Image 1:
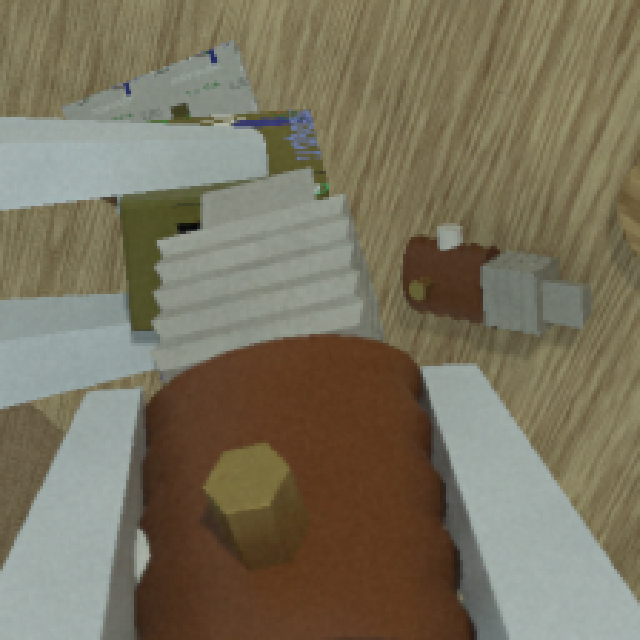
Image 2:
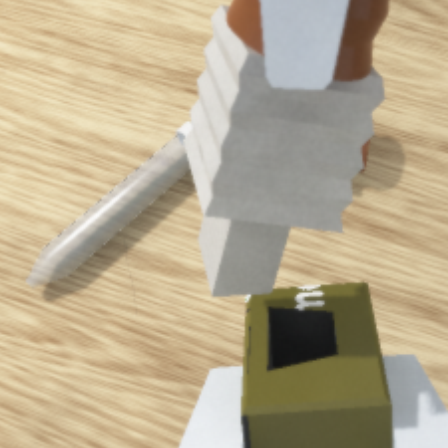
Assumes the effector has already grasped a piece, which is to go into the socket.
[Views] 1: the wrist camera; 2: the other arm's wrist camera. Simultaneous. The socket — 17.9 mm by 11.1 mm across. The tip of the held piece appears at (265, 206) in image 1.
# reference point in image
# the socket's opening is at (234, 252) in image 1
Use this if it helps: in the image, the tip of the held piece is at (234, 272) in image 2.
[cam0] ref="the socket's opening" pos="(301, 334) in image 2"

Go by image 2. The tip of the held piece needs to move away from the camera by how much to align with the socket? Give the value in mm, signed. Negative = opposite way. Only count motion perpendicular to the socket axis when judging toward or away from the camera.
-6

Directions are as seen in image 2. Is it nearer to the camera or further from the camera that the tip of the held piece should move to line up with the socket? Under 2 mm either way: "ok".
nearer

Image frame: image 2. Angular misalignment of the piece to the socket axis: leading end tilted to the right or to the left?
left

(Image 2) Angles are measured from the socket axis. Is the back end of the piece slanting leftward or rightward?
It slants rightward.

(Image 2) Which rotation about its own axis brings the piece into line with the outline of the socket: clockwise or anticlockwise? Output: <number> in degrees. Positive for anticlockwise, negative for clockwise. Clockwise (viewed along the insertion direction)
-12
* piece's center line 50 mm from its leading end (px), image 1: (284, 465)
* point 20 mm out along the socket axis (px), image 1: (233, 301)
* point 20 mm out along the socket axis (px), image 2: (293, 225)
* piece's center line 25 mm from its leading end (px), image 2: (271, 135)
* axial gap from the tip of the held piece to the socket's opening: 9 mm
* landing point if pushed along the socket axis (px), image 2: (239, 320)
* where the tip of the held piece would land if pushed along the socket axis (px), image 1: (264, 188)
